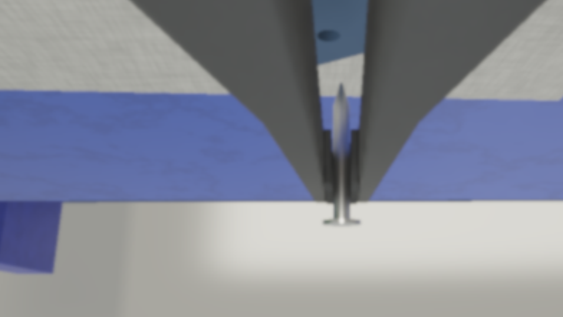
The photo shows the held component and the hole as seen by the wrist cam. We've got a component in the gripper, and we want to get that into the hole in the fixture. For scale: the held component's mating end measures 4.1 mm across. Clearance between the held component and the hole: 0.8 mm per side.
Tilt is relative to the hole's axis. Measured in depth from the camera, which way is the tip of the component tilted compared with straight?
Toward the camera

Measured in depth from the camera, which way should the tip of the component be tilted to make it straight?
Away from the camera

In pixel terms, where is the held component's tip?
(341, 82)

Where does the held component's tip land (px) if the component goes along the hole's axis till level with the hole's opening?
(340, 40)

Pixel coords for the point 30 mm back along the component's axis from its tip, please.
(341, 203)

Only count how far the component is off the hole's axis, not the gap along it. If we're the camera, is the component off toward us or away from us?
away from us

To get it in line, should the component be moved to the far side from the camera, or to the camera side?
To the camera side, 3 mm.

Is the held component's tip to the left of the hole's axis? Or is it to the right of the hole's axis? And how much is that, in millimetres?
Right, 3 mm

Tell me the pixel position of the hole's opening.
(328, 35)

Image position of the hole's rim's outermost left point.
(316, 35)

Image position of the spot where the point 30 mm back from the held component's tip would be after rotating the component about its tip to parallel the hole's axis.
(342, 202)

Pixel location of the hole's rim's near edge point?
(328, 29)

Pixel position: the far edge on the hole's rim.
(328, 41)

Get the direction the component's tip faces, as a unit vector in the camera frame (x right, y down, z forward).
[0.00, -0.98, 0.20]

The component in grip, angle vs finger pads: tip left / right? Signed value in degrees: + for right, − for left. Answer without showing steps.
0

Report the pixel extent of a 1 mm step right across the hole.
4.0

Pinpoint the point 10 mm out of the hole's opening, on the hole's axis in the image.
(328, 72)

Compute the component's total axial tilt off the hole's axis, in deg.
5°
